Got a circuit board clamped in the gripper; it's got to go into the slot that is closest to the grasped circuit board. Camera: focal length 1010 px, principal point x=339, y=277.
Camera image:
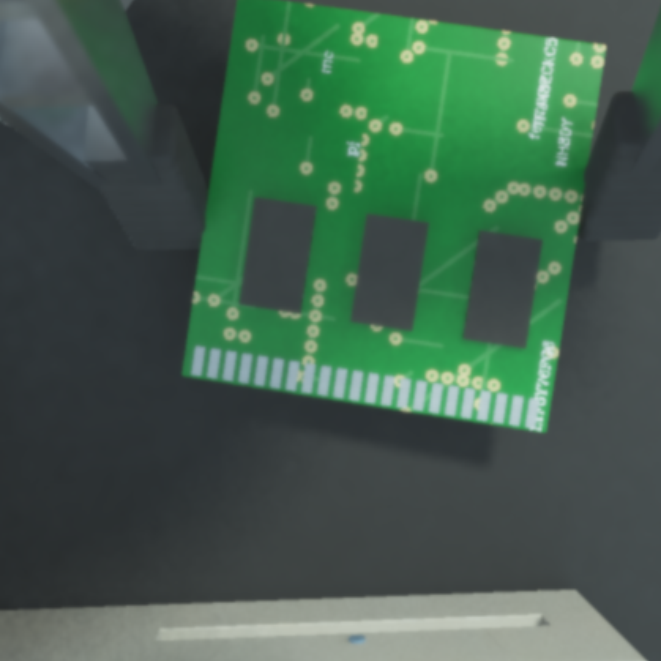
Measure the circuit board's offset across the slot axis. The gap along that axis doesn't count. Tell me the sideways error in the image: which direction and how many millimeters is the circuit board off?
Right, 2 mm
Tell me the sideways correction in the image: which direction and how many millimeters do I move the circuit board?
Left, 2 mm
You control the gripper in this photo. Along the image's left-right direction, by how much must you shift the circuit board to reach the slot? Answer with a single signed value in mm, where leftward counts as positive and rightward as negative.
+2 mm
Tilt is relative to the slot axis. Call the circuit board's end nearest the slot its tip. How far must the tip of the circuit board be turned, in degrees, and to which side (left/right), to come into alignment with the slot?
10 degrees, right
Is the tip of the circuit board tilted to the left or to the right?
The tip is tilted to the left.
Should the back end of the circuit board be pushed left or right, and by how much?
Left, 10°
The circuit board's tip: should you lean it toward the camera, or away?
toward
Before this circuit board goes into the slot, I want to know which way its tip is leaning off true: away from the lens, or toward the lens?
Away from the lens
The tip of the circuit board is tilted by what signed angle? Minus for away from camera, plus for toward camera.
-2°
